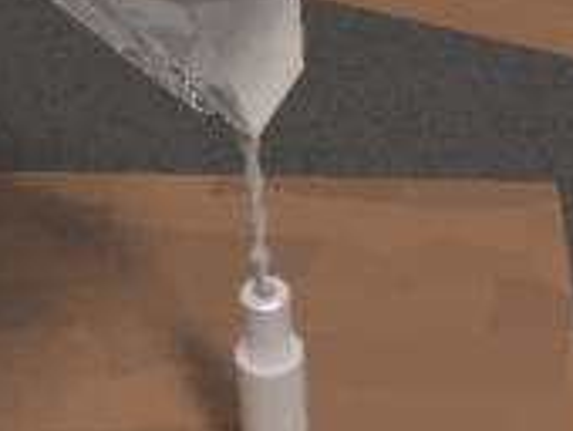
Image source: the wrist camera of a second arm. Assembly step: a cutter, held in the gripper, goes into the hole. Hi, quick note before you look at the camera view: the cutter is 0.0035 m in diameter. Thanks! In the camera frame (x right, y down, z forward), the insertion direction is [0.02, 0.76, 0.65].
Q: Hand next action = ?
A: It's lined up and straight, so slide it straight in.
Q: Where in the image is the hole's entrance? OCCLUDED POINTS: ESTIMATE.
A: (264, 291)
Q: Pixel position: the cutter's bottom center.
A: (262, 289)
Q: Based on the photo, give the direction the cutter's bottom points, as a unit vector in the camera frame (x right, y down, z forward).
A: [0.02, 0.74, 0.67]
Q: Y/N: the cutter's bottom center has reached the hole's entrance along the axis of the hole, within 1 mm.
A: Yes
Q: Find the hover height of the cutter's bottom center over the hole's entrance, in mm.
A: 0
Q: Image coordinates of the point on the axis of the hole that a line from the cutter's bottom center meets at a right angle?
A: (264, 290)
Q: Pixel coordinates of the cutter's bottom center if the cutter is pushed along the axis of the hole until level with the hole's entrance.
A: (262, 290)
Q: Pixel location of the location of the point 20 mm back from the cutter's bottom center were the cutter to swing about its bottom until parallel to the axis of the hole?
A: (255, 203)
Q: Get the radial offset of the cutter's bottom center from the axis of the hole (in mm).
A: 1
